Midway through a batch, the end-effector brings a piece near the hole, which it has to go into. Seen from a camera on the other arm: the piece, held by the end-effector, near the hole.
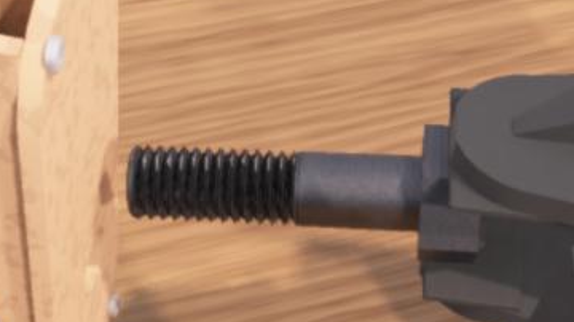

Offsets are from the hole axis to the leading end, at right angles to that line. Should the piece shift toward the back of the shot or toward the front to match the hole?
Toward the back

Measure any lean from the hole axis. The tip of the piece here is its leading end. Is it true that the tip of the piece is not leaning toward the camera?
Yes

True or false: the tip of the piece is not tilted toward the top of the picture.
True

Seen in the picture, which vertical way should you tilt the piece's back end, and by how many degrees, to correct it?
Down, 8°

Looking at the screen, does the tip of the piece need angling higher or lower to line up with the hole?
Higher

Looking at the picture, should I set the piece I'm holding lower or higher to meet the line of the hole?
lower

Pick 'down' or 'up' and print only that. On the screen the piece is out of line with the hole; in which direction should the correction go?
down
